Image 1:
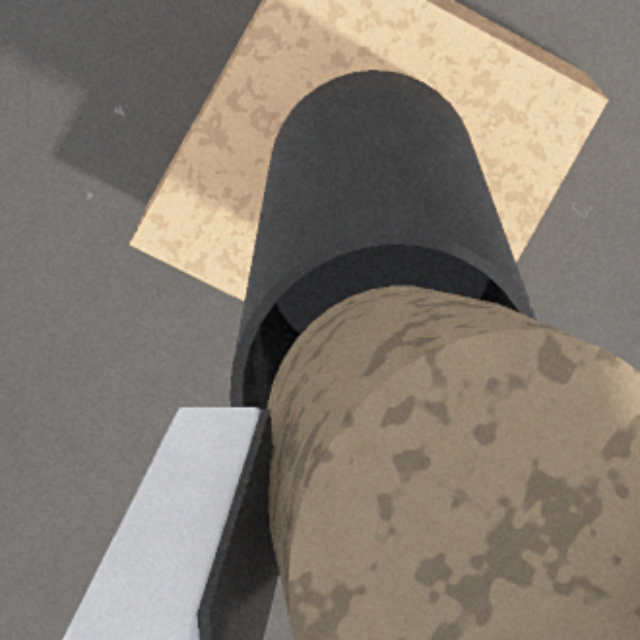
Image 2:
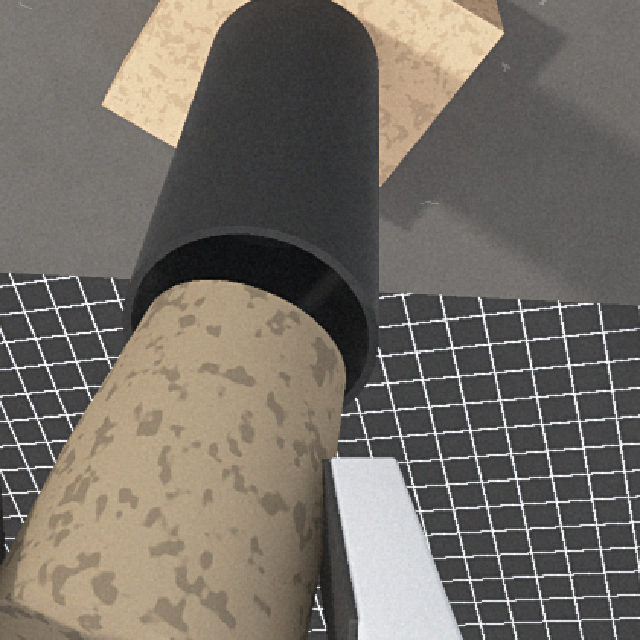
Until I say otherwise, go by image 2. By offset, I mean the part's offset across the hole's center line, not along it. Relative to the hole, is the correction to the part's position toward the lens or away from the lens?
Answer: Away from the lens
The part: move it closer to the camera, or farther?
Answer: Farther
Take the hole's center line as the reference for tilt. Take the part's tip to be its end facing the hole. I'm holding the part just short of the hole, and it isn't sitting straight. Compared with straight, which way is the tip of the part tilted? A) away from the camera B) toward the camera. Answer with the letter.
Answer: B
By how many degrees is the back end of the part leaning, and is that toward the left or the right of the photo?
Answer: 8°, toward the left.
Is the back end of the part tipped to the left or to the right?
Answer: left
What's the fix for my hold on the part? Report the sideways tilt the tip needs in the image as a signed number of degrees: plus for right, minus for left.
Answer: -8°
